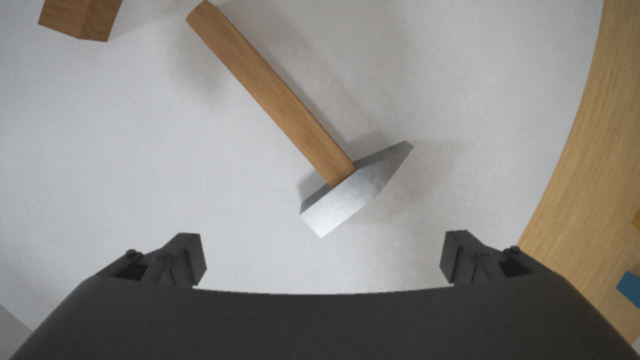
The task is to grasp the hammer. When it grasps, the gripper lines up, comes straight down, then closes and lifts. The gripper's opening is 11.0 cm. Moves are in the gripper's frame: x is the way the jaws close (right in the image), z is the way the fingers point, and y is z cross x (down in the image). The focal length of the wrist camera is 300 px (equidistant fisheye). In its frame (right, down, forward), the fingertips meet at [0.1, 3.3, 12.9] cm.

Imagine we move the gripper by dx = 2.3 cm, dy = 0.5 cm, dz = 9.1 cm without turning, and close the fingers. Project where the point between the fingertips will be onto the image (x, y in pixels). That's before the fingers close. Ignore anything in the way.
[353, 192]

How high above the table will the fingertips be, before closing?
1.1 cm

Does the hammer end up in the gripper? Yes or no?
Yes

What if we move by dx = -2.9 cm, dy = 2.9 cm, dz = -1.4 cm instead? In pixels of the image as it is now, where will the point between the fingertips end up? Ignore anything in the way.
[258, 322]

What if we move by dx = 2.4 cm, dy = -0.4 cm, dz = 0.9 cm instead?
[374, 235]

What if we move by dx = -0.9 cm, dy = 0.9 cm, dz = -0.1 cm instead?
[303, 271]

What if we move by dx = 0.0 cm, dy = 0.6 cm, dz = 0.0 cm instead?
[323, 264]

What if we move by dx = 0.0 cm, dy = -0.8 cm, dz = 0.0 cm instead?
[322, 238]

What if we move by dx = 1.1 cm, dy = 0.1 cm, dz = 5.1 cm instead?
[340, 210]

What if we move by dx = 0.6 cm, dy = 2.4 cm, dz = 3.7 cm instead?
[332, 256]
